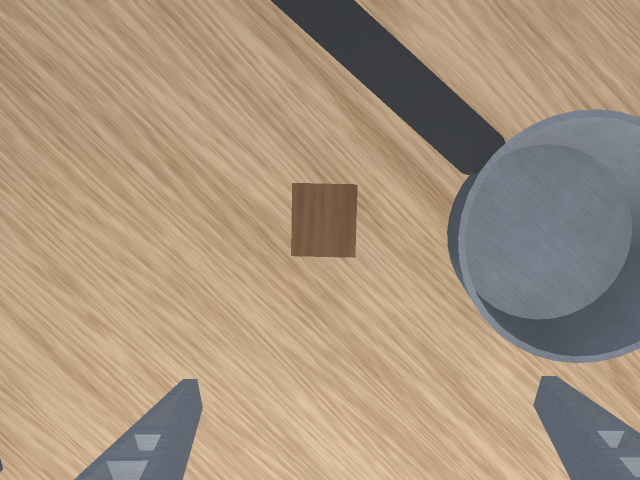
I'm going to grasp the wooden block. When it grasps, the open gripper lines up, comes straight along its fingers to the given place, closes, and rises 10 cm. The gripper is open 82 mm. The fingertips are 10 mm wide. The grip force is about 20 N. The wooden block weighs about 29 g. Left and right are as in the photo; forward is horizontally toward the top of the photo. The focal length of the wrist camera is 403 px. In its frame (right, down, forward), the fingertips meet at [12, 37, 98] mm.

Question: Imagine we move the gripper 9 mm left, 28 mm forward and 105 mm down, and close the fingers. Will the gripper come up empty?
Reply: No

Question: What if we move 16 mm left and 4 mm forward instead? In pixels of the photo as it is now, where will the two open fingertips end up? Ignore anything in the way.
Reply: [135, 378] and [472, 375]

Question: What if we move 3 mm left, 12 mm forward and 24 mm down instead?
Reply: [212, 318] and [485, 315]

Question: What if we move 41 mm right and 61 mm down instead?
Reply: [351, 320] and [561, 318]

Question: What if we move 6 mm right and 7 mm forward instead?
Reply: [222, 366] and [562, 363]

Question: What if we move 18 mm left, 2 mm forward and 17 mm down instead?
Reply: [156, 359] and [443, 356]

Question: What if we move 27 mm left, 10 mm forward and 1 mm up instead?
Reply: [83, 353] and [426, 350]

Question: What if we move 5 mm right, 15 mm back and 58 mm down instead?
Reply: [260, 359] and [470, 357]

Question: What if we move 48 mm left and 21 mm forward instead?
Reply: [0, 310] and [340, 307]
